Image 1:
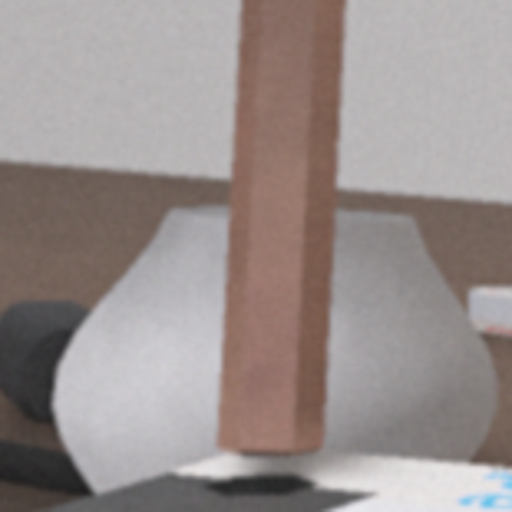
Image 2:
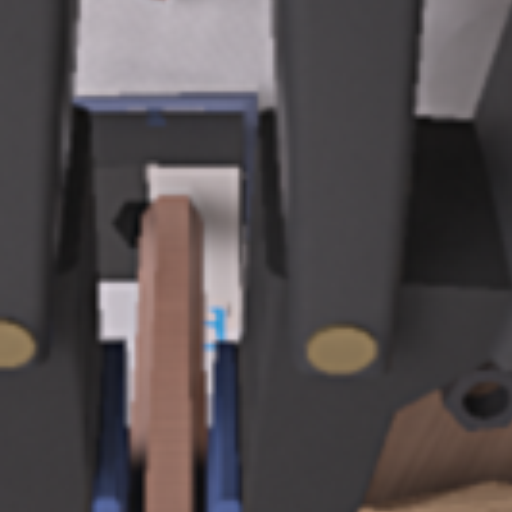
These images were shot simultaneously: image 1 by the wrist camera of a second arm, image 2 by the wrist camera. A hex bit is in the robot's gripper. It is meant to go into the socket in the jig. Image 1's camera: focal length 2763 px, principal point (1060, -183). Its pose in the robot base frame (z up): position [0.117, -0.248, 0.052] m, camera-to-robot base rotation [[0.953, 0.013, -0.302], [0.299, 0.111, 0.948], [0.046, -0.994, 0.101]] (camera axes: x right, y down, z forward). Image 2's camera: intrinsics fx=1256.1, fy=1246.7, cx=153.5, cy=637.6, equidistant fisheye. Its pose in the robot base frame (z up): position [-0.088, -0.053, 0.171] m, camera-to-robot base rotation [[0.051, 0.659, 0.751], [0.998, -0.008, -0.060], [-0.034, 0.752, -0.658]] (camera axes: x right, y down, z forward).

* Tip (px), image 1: (270, 452)
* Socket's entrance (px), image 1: (260, 485)
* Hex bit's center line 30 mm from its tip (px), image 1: (290, 61)
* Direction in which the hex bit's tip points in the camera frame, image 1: [-0.02, 0.99, -0.13]
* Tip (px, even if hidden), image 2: (172, 216)
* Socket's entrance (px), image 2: (143, 224)
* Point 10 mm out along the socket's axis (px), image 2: (134, 261)
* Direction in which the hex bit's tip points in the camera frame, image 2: [0.02, -0.73, 0.68]
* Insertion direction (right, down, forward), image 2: [0.10, -0.75, 0.65]
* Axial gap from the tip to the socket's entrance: 1.5 mm
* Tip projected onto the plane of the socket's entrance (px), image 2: (173, 211)
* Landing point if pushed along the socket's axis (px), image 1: (269, 472)
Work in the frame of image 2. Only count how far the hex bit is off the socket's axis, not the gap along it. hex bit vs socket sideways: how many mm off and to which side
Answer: 3.6 mm, right
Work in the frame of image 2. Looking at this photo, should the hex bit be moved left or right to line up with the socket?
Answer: It should be moved left.
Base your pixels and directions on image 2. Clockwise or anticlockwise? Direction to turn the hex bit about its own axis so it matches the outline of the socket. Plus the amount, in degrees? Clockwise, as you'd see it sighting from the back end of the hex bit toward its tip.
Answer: Anticlockwise, 3°
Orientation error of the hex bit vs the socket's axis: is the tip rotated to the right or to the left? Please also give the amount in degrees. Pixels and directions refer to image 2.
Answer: Left, 4°
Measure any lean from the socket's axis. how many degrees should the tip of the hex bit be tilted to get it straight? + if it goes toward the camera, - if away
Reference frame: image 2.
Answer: +3°
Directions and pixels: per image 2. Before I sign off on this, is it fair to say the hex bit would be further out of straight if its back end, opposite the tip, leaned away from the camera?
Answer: No
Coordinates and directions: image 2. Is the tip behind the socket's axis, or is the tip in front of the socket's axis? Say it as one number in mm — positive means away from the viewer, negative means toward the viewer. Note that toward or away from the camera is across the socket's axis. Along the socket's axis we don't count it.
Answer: -2.9
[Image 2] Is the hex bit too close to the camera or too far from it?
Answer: Too close
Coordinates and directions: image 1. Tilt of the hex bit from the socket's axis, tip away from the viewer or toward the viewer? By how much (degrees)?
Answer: Toward, 5°
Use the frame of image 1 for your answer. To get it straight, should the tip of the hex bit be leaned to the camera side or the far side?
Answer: Lean it 5° to the far side.
